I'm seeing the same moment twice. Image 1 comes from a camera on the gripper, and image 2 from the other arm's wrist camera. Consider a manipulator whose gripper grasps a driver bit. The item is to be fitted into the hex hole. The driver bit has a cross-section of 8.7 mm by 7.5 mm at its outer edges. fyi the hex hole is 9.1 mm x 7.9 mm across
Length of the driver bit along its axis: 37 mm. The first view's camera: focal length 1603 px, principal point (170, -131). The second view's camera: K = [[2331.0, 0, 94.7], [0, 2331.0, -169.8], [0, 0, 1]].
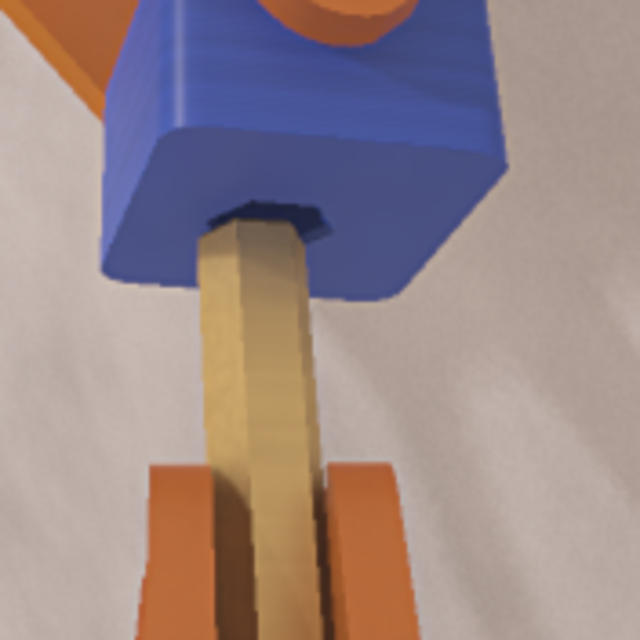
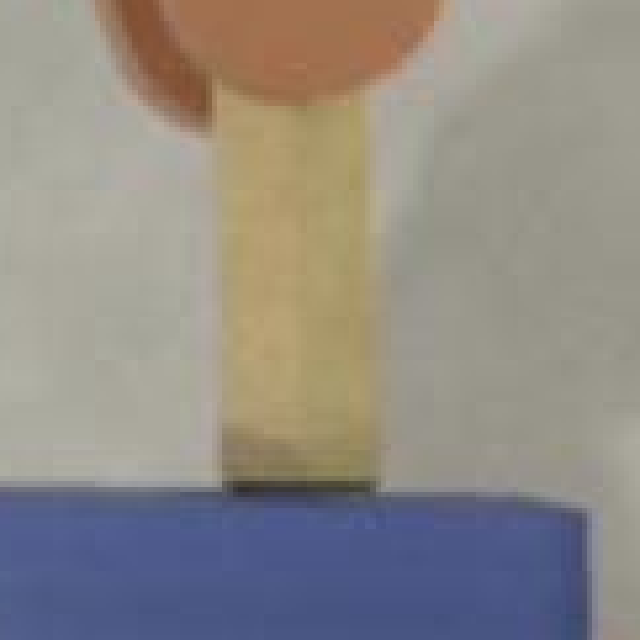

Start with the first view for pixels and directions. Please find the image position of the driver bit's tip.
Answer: (250, 236)
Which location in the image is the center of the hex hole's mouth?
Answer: (270, 227)
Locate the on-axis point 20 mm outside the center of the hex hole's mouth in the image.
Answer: (280, 493)
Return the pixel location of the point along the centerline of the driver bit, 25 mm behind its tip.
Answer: (271, 575)
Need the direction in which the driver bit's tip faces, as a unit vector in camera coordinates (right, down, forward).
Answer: [-0.03, -0.80, 0.60]
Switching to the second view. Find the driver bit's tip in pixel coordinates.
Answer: (299, 492)
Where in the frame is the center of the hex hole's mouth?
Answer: (267, 497)
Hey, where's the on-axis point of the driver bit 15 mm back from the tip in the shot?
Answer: (290, 178)
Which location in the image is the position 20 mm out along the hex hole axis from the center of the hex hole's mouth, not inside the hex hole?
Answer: (268, 85)
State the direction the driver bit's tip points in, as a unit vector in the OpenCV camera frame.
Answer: [0.01, 0.96, -0.27]
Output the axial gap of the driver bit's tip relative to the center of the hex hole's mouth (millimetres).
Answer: 0 mm
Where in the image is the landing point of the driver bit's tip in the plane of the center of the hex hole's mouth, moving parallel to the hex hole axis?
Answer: (299, 498)
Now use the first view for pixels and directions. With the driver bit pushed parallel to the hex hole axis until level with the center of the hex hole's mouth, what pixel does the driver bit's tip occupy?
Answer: (250, 233)
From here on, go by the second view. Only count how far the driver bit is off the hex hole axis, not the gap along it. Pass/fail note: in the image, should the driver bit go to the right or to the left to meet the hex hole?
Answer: To the left
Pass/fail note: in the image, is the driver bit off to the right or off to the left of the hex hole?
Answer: Off to the right
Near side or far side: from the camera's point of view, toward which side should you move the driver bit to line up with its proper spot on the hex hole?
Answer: Far side
